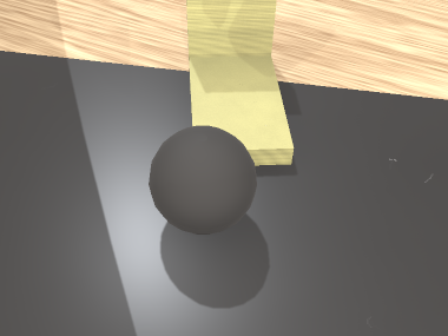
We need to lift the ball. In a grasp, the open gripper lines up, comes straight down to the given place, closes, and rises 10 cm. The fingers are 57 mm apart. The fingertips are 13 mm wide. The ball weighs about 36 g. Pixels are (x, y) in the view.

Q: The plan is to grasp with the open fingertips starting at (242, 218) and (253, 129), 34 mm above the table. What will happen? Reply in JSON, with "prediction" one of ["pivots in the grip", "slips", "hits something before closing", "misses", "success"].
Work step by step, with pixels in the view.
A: Way in: clear.
The fingers overlap it by 10 mm from their tips.
They meet a corner or a slope.
That's too steep for friction to hold.
Answer: {"prediction": "slips"}
